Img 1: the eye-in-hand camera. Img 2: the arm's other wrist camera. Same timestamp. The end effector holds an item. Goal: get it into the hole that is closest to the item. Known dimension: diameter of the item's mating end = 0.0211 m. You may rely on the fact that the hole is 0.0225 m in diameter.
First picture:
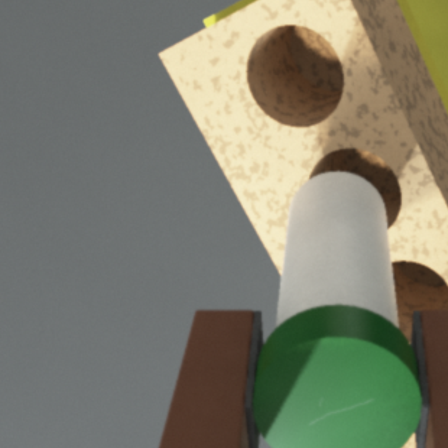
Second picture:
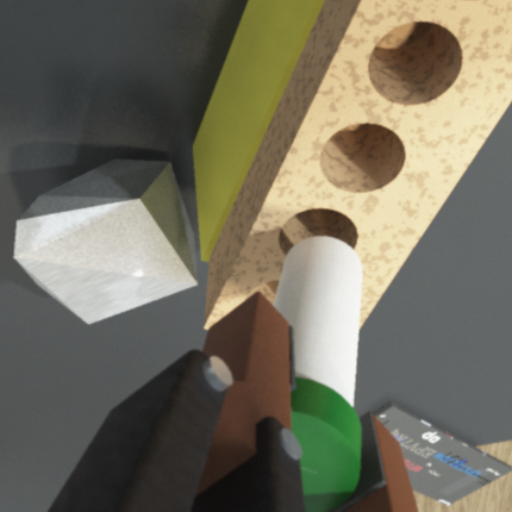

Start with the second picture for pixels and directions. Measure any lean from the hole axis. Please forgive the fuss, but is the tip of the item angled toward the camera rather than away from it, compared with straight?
No
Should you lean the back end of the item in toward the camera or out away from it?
away
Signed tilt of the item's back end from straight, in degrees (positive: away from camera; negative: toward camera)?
-14°
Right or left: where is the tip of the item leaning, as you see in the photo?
right
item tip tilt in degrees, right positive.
8
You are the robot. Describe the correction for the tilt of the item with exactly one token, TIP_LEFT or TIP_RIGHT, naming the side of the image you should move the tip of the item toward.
TIP_LEFT
